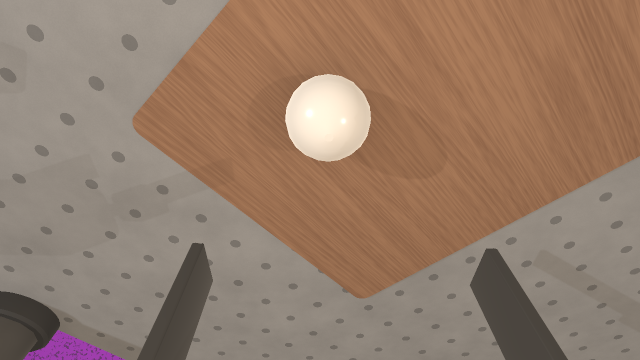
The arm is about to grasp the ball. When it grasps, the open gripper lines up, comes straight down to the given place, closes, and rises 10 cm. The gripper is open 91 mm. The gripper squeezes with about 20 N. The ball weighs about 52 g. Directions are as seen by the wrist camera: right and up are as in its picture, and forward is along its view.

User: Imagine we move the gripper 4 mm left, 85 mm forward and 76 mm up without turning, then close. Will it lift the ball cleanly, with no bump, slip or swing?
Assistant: Yes
